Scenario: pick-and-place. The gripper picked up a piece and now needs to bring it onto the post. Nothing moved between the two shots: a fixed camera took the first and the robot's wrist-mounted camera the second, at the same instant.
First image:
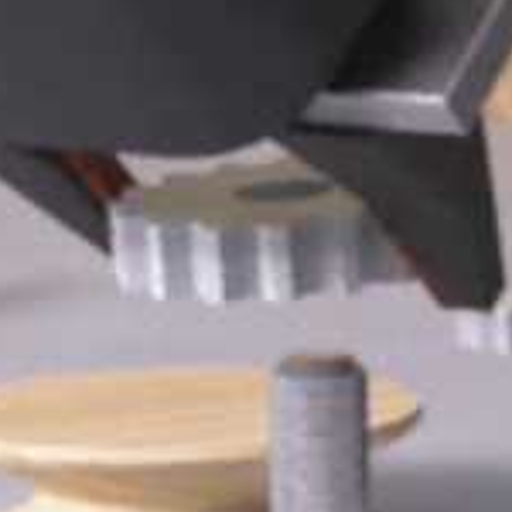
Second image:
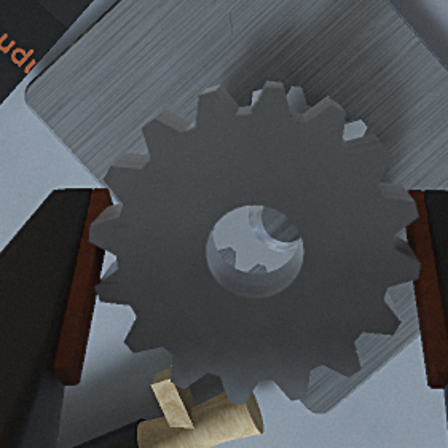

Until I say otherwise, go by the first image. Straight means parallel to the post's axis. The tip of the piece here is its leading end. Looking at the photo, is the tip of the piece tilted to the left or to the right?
To the right.

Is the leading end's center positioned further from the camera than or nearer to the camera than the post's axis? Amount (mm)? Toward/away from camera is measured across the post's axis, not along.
2.6 mm further

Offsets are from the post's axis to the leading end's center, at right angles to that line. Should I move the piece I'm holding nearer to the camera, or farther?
I should move it nearer.

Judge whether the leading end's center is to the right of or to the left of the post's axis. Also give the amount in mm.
3.1 mm left

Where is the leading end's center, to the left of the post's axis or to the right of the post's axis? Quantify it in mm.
3.1 mm left

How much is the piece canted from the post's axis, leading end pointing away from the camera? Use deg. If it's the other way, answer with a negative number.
5

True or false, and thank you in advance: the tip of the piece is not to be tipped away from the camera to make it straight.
True
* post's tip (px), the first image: (317, 354)
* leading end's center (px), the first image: (289, 262)
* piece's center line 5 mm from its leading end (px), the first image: (286, 220)
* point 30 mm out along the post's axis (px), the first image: (313, 96)
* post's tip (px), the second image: (286, 217)
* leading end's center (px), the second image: (256, 231)
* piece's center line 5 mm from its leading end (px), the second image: (255, 243)
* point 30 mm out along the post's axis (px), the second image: (287, 267)
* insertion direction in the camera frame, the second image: [0.02, -0.08, 1.00]
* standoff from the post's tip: 10.5 mm
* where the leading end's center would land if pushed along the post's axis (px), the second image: (259, 218)
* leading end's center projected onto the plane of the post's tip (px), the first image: (291, 351)

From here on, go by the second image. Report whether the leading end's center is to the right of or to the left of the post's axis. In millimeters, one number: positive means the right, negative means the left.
-4.0

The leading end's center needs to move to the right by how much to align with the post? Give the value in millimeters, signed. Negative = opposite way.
4.0
